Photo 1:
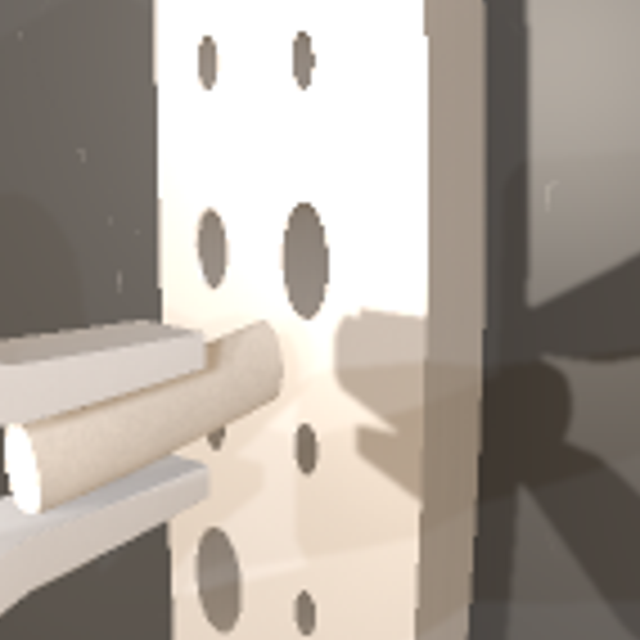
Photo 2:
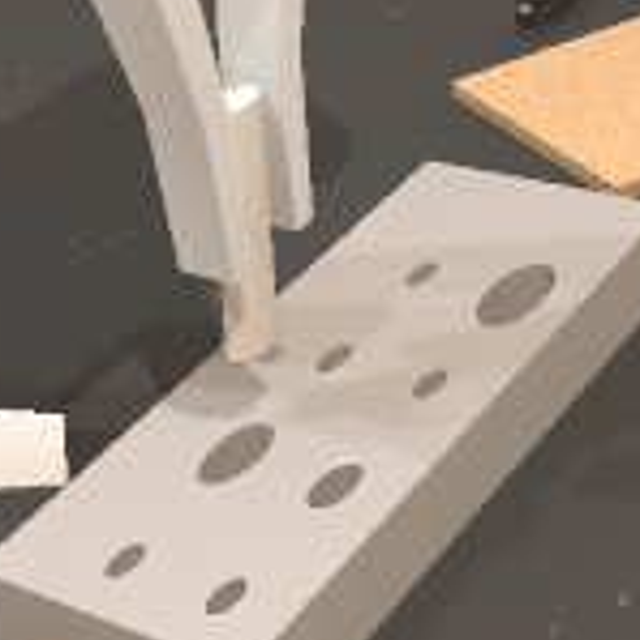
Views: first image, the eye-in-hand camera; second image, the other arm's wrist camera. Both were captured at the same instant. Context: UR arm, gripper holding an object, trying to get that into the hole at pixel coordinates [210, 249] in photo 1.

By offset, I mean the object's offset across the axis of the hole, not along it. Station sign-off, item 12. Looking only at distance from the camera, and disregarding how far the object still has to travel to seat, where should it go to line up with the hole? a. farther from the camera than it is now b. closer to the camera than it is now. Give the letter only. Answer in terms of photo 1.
a
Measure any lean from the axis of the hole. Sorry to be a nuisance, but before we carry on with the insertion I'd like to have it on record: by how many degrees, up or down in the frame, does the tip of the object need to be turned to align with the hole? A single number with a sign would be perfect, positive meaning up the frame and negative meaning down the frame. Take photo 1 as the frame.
-4°
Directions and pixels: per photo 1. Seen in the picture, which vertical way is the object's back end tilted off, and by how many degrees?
Down, 4°
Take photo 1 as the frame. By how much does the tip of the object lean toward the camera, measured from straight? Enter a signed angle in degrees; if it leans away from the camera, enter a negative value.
2°
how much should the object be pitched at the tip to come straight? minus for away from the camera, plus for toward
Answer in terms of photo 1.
-2°
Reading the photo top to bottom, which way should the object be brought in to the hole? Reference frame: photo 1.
Toward the top
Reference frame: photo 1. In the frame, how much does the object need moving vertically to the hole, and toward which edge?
17.7 mm, toward the top edge
